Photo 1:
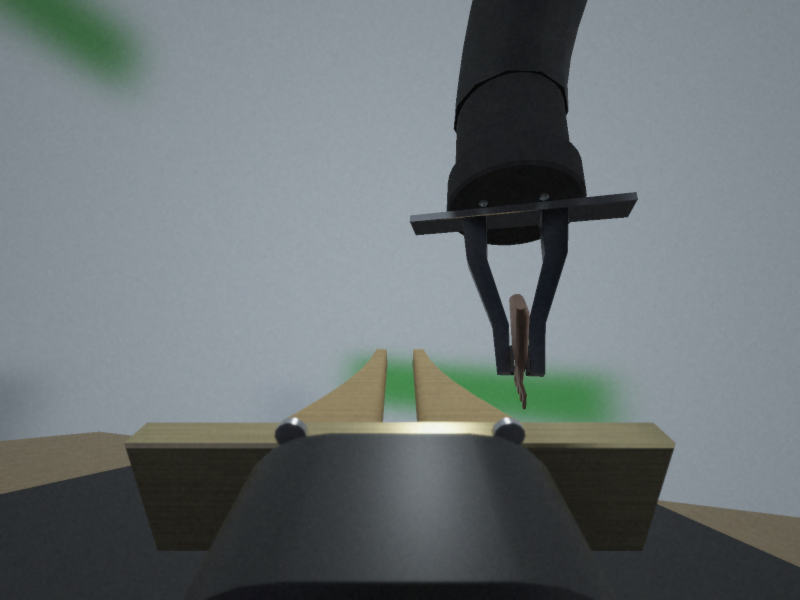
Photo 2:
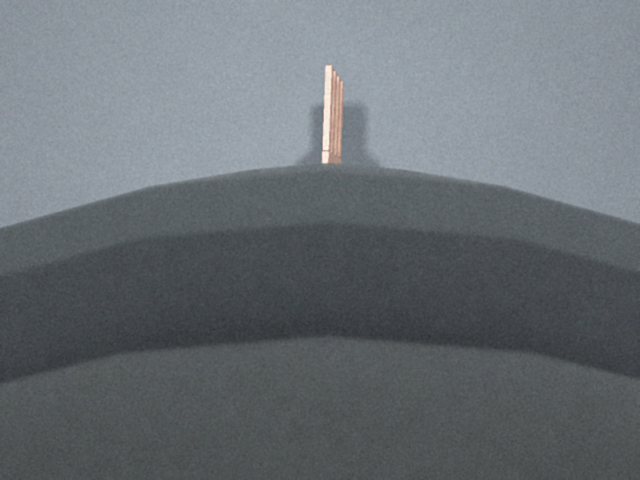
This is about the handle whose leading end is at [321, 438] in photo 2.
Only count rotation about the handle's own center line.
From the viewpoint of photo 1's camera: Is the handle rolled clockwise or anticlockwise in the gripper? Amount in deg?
15° anticlockwise
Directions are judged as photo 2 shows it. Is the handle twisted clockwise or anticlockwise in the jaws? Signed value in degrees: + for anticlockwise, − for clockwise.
-15
